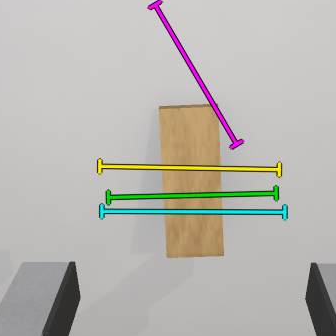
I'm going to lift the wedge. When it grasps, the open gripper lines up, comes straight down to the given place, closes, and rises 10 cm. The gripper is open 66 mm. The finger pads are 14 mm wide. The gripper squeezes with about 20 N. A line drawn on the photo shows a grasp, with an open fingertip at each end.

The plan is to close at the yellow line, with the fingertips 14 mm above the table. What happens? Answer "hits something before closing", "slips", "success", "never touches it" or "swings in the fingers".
never touches it
